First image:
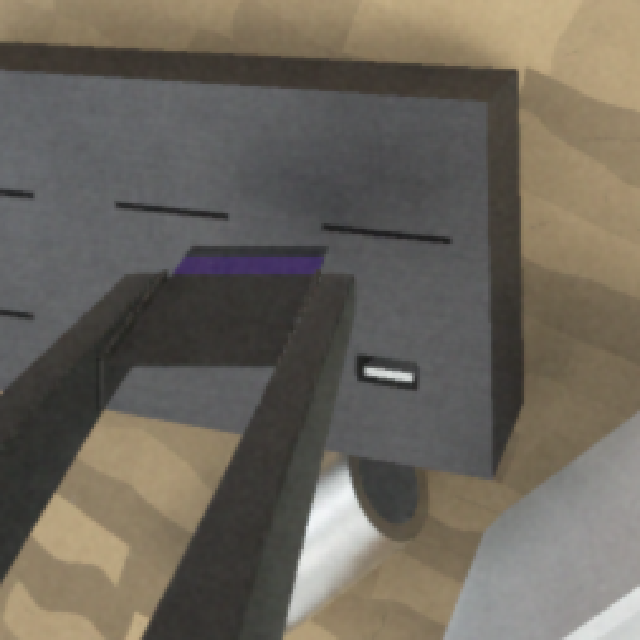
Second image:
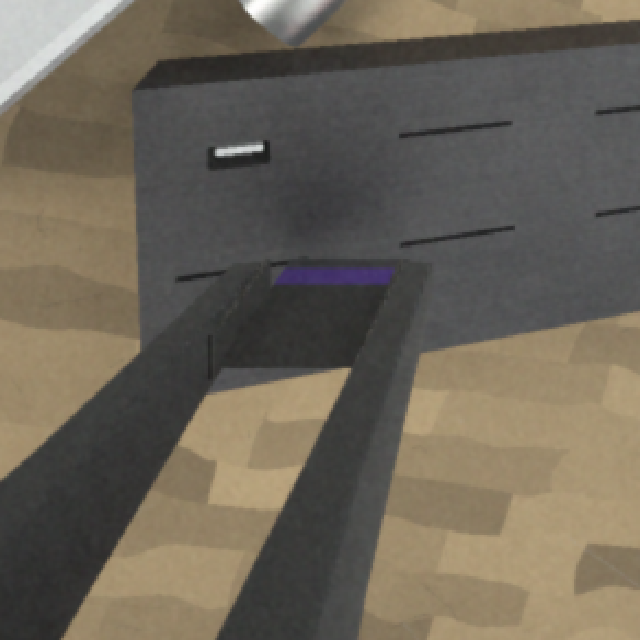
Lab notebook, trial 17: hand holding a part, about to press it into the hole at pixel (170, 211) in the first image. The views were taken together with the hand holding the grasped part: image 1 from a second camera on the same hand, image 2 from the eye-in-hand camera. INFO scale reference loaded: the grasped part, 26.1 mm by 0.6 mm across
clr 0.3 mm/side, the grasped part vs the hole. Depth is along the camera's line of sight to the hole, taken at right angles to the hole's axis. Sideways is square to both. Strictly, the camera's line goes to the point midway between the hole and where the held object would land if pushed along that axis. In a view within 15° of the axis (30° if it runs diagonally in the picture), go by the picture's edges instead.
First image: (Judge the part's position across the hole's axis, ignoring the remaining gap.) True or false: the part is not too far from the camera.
True
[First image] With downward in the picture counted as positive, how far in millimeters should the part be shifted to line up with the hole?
-16 mm
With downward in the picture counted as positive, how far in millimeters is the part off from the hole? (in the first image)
+16 mm
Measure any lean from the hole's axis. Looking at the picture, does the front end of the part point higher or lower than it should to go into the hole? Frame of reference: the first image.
higher
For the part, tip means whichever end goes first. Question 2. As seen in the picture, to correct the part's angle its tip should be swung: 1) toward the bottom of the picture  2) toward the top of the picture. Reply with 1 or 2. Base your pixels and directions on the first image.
1
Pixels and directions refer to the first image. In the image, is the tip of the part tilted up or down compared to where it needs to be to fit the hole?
up
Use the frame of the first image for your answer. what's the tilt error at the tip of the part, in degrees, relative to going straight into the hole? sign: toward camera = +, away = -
-11°
